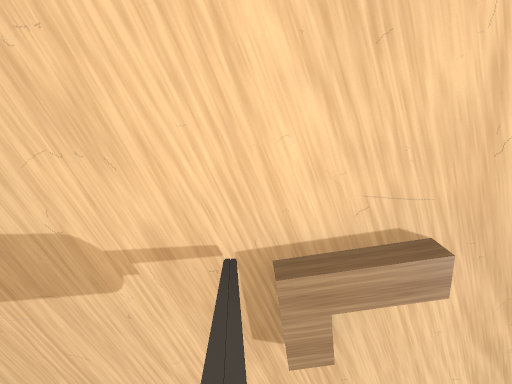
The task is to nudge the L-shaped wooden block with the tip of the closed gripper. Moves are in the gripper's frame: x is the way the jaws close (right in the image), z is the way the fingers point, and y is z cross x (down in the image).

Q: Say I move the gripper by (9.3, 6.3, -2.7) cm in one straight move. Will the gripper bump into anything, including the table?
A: Yes
